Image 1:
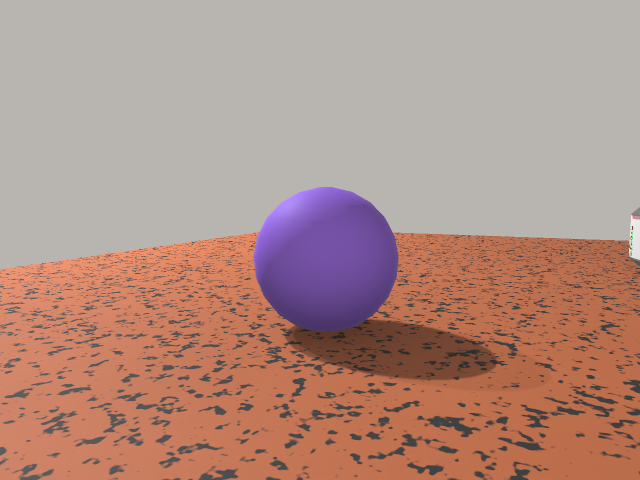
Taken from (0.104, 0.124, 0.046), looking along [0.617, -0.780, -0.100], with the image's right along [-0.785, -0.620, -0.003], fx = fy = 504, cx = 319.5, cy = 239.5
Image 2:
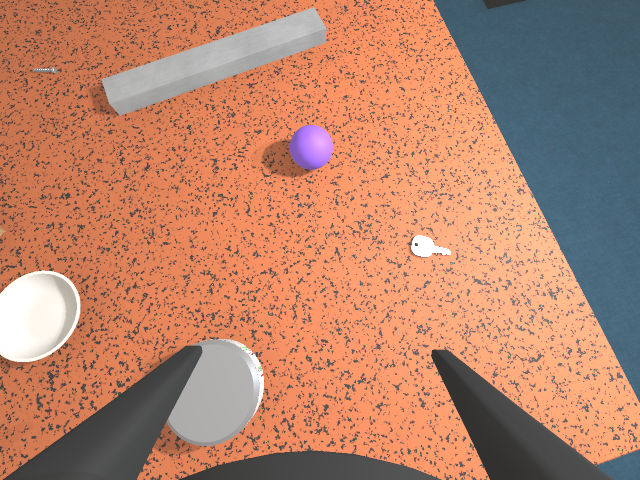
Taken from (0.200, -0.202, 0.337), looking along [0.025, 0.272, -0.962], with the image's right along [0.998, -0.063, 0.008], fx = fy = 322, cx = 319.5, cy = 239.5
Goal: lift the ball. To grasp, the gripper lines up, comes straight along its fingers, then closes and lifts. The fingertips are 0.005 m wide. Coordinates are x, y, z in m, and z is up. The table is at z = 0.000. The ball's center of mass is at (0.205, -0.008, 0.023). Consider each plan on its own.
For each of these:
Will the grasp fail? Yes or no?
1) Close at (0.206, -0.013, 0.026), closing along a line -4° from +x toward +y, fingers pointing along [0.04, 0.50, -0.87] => No
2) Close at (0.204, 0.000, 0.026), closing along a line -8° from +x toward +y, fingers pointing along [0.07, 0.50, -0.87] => No
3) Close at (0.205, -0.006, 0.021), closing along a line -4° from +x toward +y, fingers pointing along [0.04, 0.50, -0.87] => No
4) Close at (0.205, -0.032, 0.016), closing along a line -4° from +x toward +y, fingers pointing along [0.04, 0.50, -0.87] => Yes
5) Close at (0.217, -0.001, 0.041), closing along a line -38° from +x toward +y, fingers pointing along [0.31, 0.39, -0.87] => Yes
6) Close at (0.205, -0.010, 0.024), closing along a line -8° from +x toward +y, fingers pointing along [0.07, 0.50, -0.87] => No
